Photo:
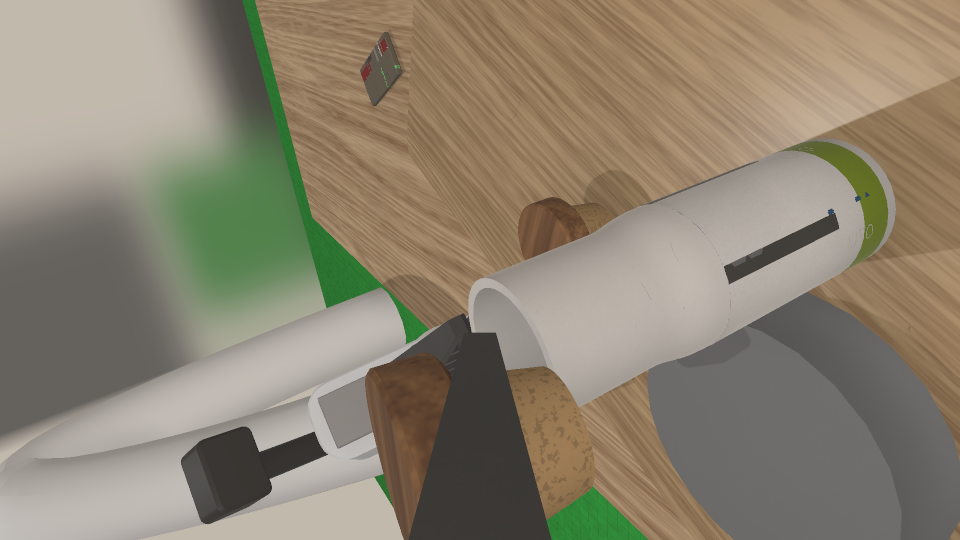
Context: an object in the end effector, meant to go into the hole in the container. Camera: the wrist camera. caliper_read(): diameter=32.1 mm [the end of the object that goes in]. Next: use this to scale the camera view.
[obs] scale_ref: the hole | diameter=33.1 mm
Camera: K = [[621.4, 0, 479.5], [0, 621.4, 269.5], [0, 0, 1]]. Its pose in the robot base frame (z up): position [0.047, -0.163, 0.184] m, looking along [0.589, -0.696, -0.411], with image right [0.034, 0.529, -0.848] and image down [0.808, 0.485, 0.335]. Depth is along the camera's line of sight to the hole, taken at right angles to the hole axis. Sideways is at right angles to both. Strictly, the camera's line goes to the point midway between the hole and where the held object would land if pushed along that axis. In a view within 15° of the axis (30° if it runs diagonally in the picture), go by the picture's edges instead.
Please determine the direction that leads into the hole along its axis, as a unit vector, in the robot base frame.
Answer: [0.00, 0.00, -1.00]
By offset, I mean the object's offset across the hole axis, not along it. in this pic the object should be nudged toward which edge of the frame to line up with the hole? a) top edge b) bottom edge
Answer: a
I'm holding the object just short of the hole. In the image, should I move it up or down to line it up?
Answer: up
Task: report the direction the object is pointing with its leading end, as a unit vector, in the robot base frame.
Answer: [0.02, 0.15, -0.99]
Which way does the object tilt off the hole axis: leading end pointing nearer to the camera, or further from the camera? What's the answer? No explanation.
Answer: nearer
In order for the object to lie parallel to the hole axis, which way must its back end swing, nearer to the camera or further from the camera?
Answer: nearer
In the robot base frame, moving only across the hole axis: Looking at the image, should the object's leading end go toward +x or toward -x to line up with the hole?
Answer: +x
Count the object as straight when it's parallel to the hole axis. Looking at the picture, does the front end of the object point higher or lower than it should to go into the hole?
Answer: lower
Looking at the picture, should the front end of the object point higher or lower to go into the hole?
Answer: higher
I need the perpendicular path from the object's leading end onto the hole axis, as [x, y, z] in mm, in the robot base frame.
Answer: [4.4, -27.7, 0.0]
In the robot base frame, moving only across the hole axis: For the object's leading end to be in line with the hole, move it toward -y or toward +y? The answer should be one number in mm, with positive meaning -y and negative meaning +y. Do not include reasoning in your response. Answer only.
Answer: 28
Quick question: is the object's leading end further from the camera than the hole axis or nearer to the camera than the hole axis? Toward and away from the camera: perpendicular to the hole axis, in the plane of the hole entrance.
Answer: nearer
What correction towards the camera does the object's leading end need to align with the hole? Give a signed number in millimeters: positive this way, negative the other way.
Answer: -20
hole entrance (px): (509, 352)
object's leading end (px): (560, 428)
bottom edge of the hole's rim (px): (540, 415)
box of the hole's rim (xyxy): [473, 288, 550, 415]
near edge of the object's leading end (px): (584, 421)
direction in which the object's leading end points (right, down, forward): [0.92, -0.24, 0.31]
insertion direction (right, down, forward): [0.85, -0.34, 0.41]
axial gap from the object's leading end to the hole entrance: 6 mm
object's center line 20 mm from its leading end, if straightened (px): (475, 475)
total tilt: 9°
